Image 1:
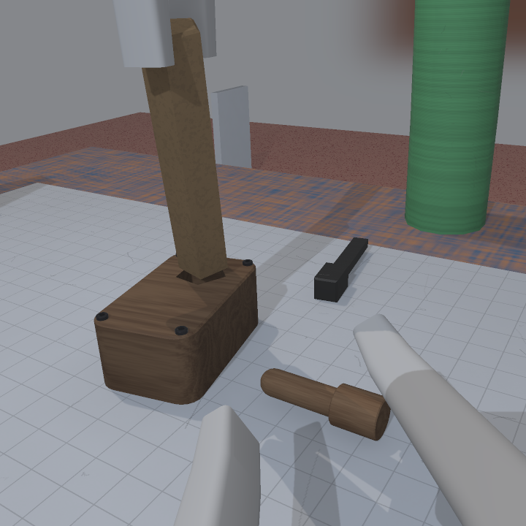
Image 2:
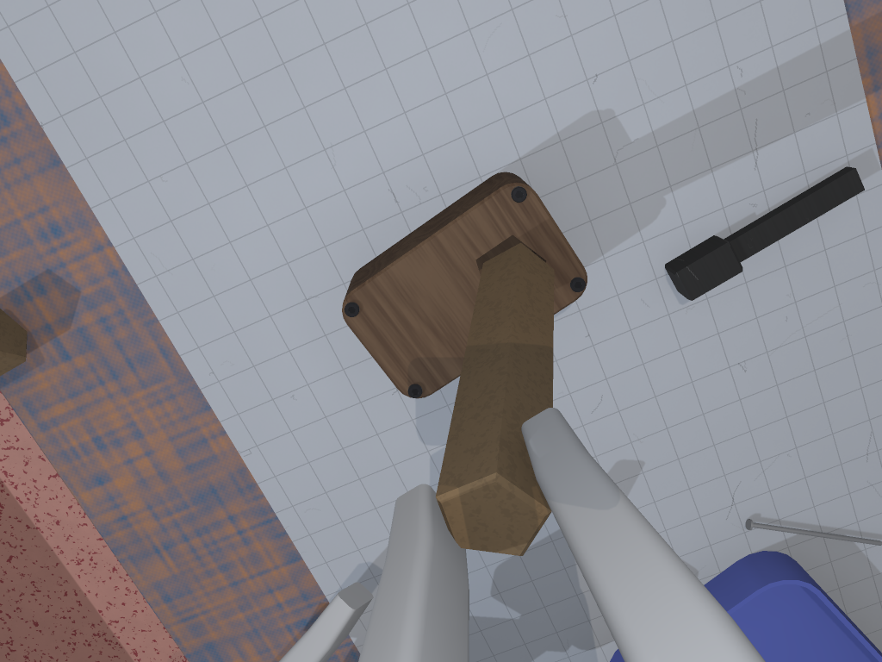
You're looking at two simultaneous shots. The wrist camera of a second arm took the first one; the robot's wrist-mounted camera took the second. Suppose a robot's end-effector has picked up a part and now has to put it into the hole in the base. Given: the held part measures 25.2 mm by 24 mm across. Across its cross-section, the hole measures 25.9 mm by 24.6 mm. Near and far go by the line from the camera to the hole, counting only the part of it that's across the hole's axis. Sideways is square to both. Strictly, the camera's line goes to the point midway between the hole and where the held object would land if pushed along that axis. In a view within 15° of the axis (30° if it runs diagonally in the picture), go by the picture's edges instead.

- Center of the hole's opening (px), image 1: (201, 273)
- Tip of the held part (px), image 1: (204, 264)
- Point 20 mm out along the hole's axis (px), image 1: (198, 237)
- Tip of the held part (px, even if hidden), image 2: (517, 274)
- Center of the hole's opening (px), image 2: (510, 271)
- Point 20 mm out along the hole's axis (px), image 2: (517, 286)
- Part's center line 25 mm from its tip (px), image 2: (514, 308)
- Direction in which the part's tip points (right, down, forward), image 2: [0.14, -0.52, 0.85]
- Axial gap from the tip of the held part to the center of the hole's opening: 5 mm
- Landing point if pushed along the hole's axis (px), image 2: (516, 271)
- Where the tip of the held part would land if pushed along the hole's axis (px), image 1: (205, 272)

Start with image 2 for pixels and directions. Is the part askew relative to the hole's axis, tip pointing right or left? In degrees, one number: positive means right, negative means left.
14

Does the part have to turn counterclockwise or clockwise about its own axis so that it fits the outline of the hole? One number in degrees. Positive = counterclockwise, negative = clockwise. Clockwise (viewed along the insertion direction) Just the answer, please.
1

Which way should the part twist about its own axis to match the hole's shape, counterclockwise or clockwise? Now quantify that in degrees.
Counterclockwise, 1°

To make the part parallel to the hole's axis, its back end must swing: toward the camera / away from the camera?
Toward

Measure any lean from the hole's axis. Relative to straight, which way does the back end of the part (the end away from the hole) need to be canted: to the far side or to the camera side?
Camera side

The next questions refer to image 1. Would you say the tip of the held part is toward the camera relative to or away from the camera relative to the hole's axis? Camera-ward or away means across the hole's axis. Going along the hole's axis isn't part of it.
Away

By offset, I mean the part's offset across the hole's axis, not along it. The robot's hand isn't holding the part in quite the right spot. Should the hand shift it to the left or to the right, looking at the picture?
It should shift it to the left.
